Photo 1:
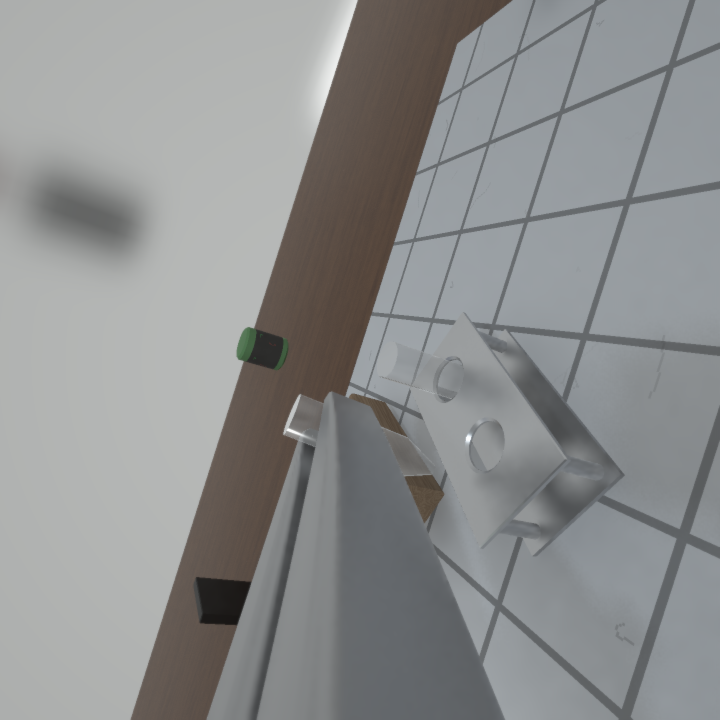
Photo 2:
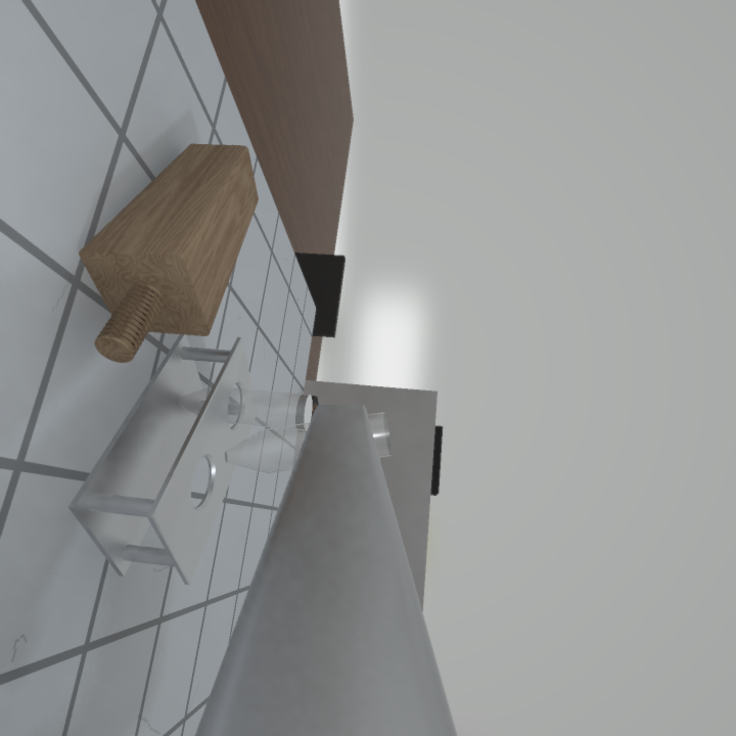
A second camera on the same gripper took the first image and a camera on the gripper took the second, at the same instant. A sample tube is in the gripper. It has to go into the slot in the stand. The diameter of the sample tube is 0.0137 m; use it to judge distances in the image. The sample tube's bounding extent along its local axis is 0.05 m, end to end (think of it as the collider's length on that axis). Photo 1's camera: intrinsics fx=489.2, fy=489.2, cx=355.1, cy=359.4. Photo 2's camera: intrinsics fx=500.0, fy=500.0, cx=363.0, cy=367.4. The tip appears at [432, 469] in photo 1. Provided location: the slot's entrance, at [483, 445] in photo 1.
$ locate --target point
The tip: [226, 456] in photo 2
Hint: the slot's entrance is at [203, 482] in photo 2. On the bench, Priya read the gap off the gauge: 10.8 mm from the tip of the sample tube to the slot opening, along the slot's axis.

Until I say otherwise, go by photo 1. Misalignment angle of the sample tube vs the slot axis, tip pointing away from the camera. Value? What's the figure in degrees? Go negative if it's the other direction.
-14
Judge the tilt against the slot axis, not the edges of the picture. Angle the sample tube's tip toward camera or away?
away
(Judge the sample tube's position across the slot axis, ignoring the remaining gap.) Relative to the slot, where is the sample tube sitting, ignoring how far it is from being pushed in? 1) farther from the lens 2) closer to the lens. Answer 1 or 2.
1
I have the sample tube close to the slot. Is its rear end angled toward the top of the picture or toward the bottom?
Top
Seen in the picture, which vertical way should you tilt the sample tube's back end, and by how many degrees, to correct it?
Down, 8°
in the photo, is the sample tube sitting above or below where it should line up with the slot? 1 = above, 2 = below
2
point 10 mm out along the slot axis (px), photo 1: [459, 438]
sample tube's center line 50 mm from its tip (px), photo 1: [292, 414]
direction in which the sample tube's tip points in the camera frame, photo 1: [0.91, 0.39, 0.17]
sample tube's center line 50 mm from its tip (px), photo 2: [386, 434]
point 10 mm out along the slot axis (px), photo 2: [232, 485]
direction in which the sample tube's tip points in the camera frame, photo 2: [-0.99, 0.13, -0.06]
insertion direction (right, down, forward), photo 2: [-0.99, -0.08, 0.10]
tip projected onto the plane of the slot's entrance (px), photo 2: [192, 453]
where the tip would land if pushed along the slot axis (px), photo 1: [458, 475]
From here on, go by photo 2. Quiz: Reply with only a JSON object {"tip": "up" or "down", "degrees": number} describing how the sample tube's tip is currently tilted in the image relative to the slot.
{"tip": "down", "degrees": 14}
